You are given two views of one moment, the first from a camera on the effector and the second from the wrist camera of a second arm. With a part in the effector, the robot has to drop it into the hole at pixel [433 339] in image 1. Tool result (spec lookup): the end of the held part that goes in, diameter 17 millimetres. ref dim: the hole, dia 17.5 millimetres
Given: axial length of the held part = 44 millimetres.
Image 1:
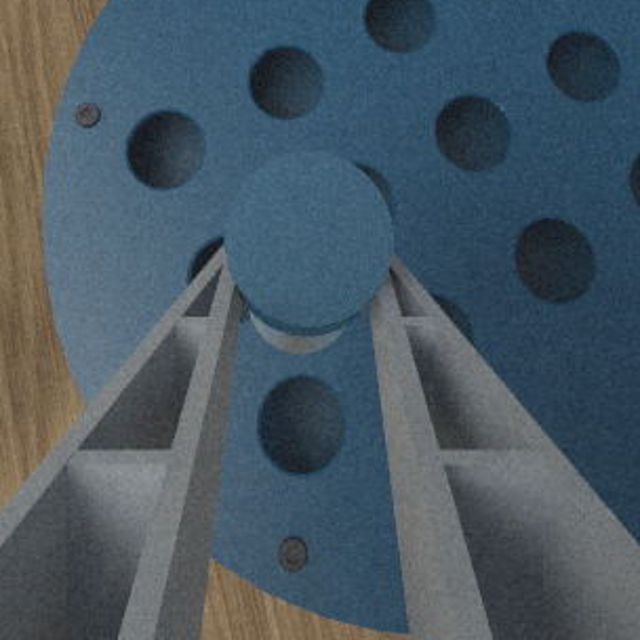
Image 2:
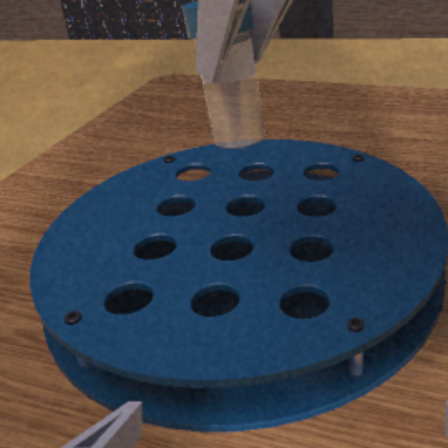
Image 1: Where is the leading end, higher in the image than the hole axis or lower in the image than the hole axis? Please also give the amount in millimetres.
5.9 mm higher

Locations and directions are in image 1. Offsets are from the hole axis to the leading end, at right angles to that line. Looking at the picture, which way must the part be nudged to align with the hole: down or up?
Down

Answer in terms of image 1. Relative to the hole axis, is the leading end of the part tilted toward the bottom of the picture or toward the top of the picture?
down

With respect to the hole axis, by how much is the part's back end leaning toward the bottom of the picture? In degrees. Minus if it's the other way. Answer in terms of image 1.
-6

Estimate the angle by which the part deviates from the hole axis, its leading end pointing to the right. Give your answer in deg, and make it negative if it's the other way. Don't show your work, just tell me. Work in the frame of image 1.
-2

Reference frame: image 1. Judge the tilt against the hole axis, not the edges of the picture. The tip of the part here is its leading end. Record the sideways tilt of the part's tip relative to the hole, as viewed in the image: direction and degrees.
Left, 2°
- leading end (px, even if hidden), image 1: (300, 295)
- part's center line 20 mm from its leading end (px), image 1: (303, 272)
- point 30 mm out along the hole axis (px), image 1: (453, 338)
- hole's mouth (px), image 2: (311, 247)
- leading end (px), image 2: (240, 140)
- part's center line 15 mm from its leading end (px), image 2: (232, 96)
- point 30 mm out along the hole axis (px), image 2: (307, 181)
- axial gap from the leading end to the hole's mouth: 56.9 mm
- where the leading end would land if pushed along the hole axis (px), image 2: (255, 280)
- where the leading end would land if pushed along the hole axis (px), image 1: (301, 308)

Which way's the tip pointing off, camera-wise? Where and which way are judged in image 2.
Toward the camera.

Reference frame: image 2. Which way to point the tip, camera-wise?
Away from the camera.

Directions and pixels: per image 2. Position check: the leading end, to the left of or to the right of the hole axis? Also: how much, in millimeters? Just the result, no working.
22.1 mm left
